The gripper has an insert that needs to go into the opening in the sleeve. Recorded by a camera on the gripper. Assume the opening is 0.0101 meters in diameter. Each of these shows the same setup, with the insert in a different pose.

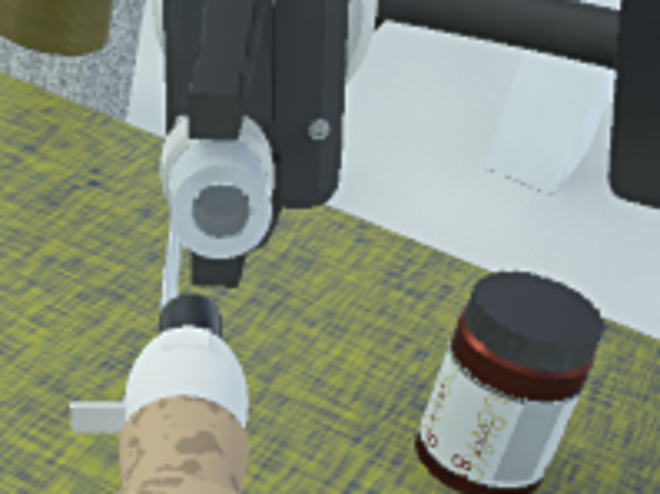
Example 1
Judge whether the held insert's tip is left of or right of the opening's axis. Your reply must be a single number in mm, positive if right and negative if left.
-6.2
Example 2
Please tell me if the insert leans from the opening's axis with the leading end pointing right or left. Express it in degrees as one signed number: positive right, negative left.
3.1
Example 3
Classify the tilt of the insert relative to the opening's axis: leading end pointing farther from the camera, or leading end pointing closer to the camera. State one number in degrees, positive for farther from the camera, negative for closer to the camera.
-1.7
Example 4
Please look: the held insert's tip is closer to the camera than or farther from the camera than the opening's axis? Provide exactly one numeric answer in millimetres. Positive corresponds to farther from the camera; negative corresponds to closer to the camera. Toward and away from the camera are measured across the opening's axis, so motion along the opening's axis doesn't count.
2.7
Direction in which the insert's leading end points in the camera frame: [0.02, -0.60, 0.80]

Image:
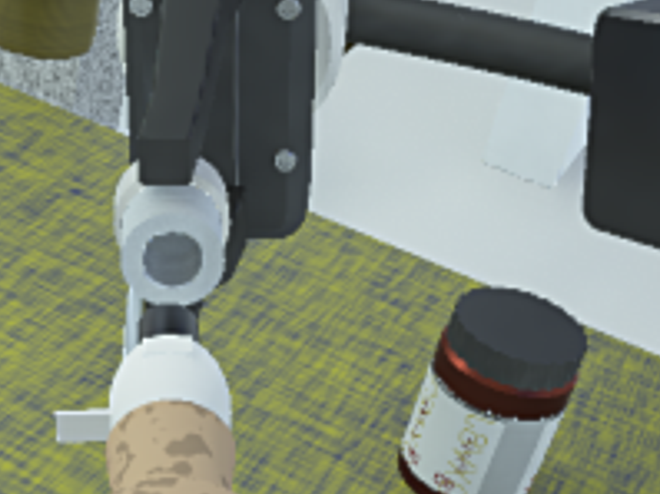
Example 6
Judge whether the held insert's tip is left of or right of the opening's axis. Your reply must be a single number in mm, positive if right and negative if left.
-1.0
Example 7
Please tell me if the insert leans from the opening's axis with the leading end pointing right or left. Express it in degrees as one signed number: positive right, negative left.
0.0
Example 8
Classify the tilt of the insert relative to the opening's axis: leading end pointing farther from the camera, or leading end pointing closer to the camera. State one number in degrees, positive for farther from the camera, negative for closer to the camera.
0.0
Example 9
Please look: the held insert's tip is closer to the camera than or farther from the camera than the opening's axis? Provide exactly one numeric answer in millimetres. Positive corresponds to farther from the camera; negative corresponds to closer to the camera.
1.0
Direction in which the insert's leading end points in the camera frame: [-0.03, -0.58, 0.82]

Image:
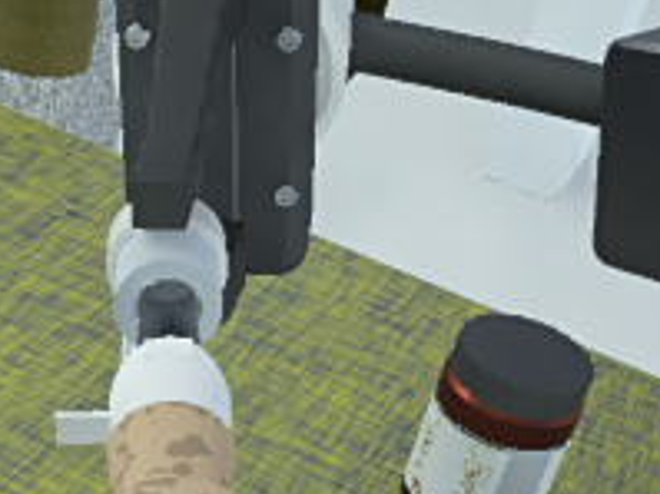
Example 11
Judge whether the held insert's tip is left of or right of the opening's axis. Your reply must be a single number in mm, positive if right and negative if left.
0.0
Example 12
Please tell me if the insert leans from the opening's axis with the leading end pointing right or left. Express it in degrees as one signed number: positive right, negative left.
0.0
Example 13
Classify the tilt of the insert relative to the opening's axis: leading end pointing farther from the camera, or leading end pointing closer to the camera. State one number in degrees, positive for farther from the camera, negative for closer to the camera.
0.0
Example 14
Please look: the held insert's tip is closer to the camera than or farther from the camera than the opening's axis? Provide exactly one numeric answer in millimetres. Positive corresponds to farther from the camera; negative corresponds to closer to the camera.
0.0
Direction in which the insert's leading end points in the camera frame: [-0.03, -0.57, 0.82]
